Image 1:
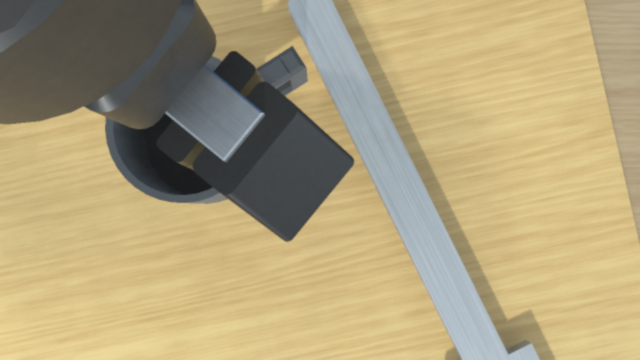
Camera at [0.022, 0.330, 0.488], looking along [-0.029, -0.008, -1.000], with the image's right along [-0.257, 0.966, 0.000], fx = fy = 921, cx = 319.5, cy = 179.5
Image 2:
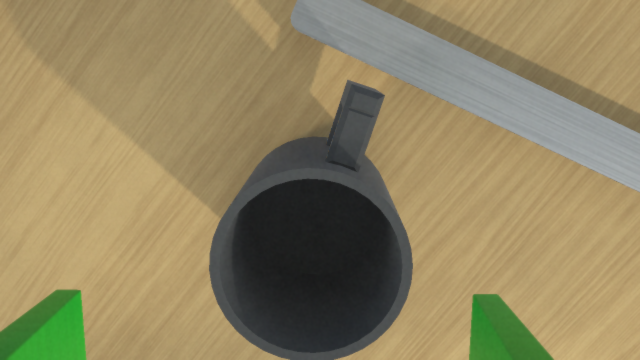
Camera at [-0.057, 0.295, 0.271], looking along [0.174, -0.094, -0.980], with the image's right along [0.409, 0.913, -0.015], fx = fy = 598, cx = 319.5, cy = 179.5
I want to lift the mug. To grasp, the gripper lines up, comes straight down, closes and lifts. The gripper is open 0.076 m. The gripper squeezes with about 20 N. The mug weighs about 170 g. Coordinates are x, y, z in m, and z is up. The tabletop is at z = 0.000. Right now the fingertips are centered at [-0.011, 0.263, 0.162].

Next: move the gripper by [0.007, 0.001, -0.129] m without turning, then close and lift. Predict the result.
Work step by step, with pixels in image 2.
Open fingertips: [220, 213] and [405, 214]
Their height above the table: 0.033 m
Way in: clear.
The fingers overlap it by 0.048 m from their tips.
Width at the pads: 0.067 m
Once gripped, the pads press on it head-on.
Weight: about 170 g
Center of mass: [318, 215], 0.001 m horizontally from the middle of where it's gripped
The pads can hold that.
Answer: It's held firmly, and lifts cleanly.

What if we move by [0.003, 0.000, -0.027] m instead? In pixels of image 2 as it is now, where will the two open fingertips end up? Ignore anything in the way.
[134, 303] and [447, 306]

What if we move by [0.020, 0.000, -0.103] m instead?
[221, 262] and [425, 264]
